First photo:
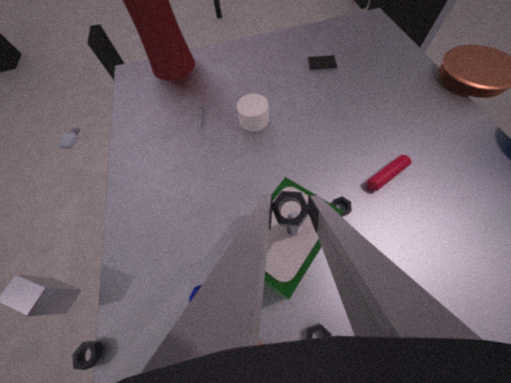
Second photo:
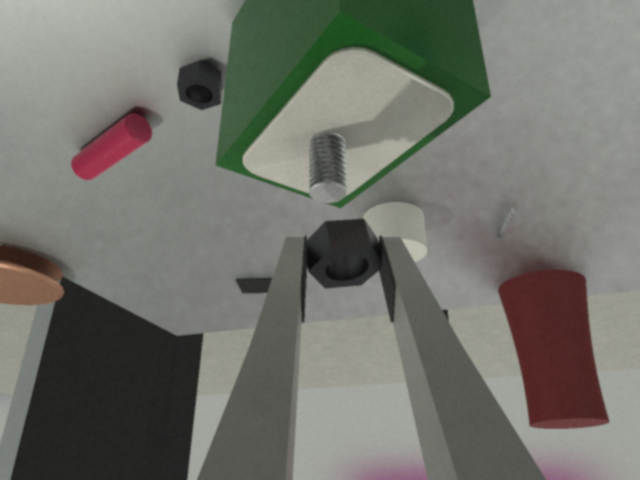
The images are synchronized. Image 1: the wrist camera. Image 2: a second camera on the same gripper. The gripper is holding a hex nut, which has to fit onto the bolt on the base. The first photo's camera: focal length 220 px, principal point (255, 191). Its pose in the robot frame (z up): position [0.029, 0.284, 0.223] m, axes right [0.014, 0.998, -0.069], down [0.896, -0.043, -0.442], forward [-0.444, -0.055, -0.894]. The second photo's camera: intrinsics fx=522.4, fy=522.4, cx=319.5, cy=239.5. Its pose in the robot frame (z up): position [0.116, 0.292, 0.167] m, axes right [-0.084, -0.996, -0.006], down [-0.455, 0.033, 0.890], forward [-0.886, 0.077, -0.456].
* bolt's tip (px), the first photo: (295, 219)
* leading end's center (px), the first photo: (291, 211)
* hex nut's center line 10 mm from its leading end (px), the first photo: (289, 207)
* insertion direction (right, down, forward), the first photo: [0.07, 0.44, 0.89]
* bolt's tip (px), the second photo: (327, 193)
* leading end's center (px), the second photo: (340, 240)
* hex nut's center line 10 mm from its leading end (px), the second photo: (347, 267)
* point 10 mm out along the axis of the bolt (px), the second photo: (327, 222)
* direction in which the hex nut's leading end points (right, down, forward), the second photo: [-0.15, -0.79, 0.60]
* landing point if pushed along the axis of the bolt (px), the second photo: (340, 193)
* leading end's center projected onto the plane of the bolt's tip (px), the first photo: (289, 219)
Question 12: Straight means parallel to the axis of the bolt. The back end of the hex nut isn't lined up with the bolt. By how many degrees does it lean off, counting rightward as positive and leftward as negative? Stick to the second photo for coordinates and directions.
+9.3°
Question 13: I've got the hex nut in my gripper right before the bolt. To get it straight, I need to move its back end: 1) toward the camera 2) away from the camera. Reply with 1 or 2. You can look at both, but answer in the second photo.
2
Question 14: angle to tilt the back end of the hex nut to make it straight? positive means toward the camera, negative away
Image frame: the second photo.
-9.8°
